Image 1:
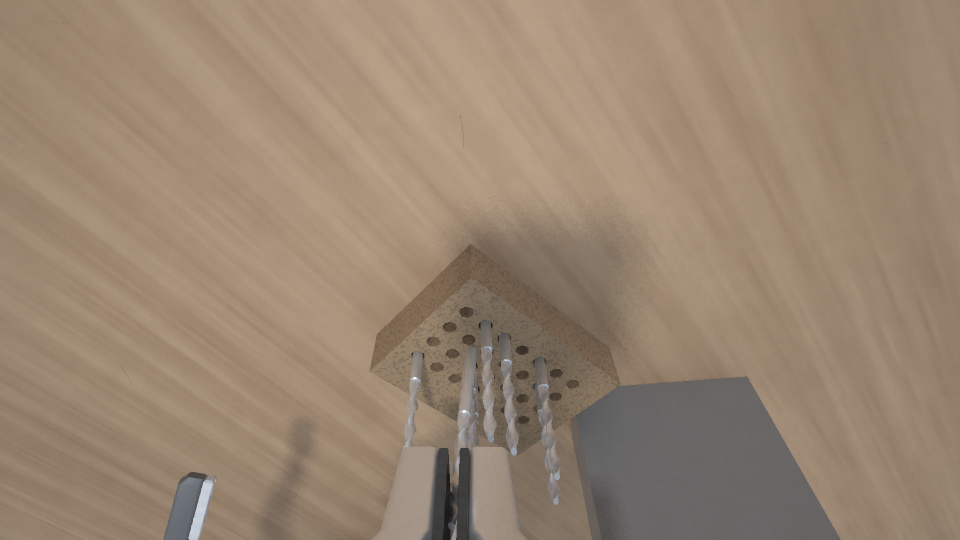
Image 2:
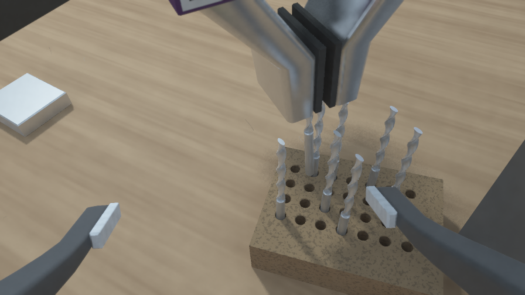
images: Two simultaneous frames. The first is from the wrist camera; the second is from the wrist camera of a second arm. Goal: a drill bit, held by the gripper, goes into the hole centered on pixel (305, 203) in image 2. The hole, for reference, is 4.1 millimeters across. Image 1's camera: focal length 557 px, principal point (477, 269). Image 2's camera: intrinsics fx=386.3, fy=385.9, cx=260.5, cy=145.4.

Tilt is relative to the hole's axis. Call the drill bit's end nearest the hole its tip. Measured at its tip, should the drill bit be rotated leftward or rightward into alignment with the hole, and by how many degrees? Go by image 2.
Leftward, 4.1°

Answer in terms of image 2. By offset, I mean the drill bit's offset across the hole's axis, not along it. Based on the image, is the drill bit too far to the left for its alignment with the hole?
No

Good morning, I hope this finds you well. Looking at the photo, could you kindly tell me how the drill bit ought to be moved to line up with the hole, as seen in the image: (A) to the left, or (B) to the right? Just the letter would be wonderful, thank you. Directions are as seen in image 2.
A

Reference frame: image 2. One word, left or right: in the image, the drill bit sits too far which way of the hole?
right

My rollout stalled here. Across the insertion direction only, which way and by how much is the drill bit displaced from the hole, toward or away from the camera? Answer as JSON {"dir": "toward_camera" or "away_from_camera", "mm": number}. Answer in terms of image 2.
{"dir": "away_from_camera", "mm": 9.8}

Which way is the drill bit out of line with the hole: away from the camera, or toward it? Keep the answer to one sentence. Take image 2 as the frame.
It is out of line away from the camera.

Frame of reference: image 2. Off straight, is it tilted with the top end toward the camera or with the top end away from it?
Top toward

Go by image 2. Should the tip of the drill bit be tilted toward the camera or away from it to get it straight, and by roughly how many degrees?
Toward the camera, 2.7°
